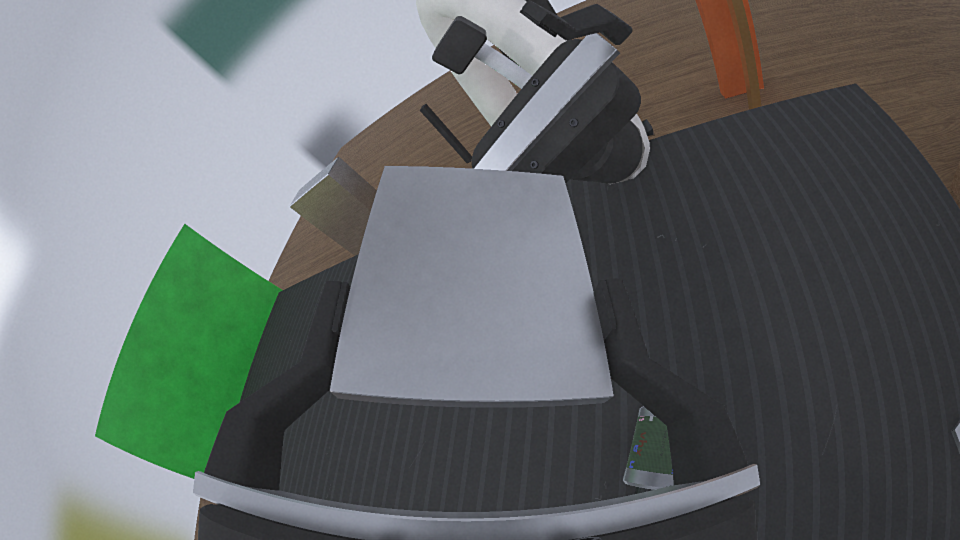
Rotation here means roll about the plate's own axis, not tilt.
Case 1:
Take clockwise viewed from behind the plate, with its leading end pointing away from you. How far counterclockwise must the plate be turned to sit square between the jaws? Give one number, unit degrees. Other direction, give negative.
4
